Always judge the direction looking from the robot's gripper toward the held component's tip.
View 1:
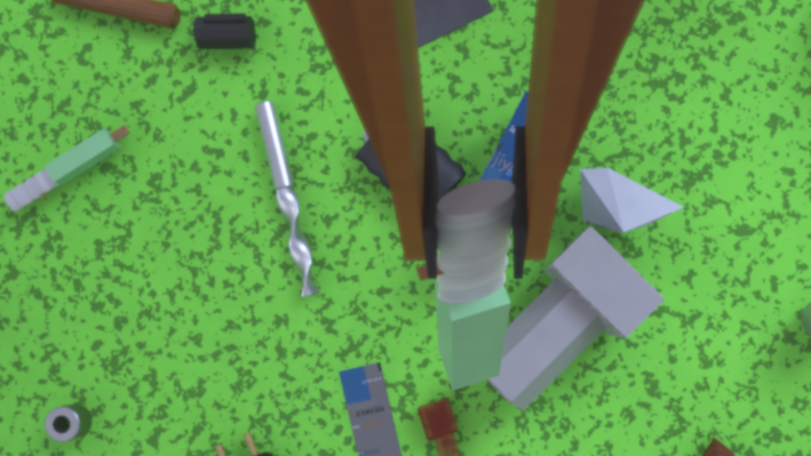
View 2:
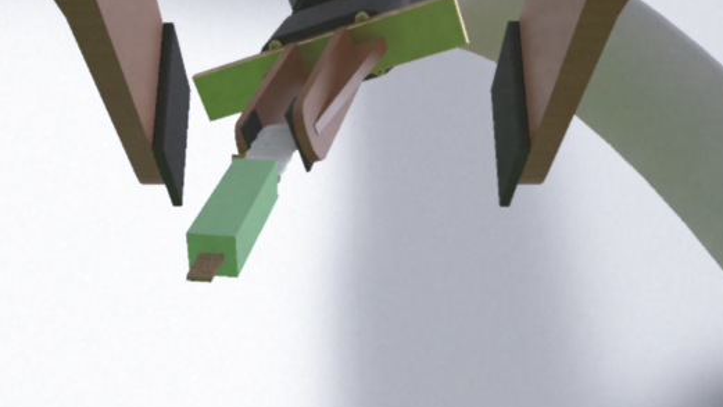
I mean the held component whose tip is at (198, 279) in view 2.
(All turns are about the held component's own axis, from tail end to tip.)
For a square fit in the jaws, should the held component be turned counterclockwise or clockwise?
Clockwise

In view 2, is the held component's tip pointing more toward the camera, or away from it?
Toward
